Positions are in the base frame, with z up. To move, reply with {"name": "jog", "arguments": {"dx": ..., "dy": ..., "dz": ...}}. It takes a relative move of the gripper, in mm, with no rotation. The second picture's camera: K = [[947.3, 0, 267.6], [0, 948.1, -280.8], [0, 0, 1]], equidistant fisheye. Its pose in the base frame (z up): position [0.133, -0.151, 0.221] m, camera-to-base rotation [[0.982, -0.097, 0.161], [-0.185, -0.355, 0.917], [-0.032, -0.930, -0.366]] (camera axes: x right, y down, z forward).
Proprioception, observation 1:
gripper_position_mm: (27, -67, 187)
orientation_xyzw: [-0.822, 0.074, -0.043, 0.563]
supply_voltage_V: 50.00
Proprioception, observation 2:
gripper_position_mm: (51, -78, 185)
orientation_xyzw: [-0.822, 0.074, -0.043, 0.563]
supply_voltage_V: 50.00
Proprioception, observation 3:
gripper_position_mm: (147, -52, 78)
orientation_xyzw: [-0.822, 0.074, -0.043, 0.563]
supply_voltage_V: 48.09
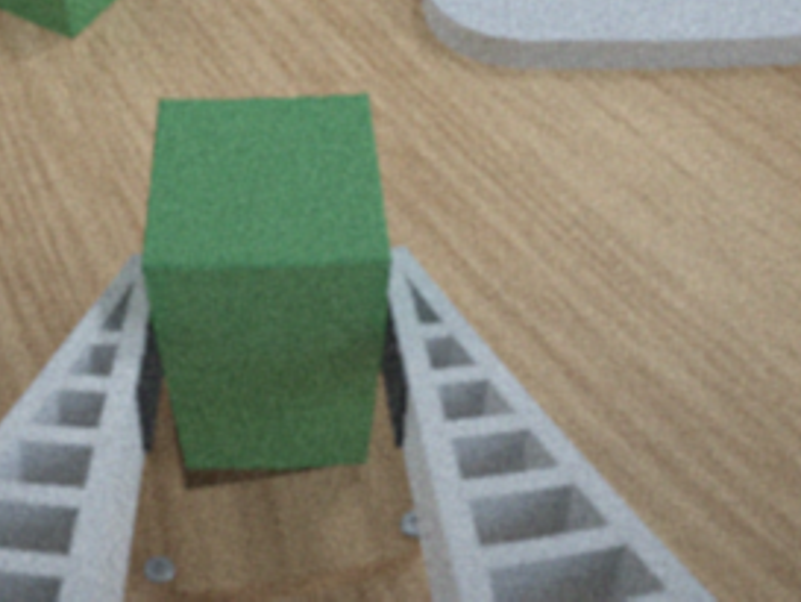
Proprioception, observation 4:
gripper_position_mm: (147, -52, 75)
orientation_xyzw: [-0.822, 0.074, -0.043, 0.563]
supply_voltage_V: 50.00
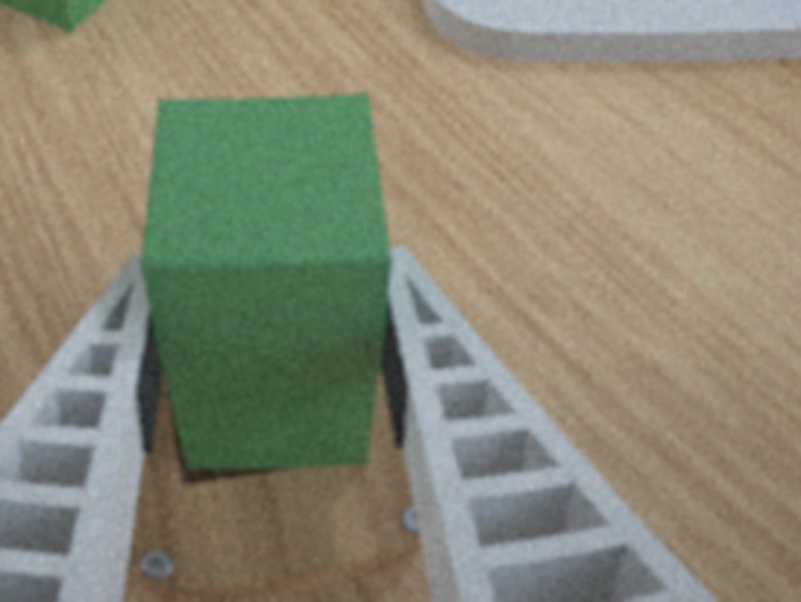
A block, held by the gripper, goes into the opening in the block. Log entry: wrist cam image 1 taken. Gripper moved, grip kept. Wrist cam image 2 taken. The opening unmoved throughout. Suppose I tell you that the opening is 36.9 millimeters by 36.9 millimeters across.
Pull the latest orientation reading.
[-0.822, 0.074, -0.043, 0.563]
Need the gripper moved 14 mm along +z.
{"name": "jog", "arguments": {"dx": 0, "dy": 0, "dz": 14}}
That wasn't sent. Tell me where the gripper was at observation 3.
(147, -52, 78)
